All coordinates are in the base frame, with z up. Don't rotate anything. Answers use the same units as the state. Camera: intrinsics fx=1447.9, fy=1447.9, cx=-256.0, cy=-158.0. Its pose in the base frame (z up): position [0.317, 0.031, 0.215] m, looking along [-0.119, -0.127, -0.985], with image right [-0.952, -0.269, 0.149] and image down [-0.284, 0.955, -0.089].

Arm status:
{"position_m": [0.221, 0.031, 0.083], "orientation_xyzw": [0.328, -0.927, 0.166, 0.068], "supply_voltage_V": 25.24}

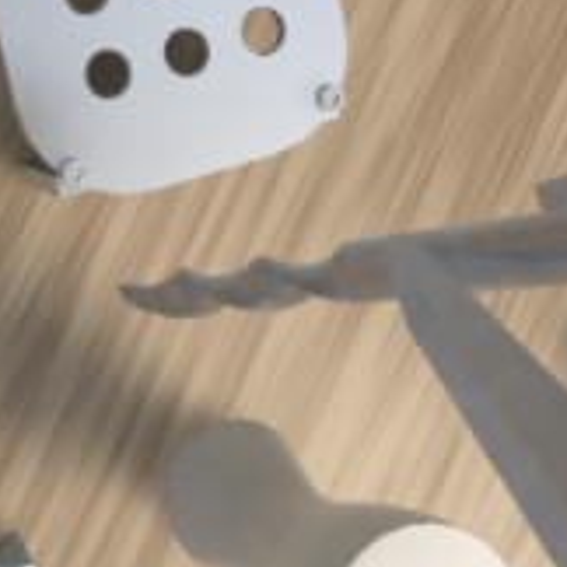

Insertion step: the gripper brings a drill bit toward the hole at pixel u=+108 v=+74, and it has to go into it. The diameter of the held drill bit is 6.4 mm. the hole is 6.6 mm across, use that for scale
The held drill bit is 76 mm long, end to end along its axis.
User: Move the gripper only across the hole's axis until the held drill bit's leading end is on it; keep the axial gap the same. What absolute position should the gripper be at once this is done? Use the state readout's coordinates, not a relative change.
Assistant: [0.228, 0.003, 0.083]
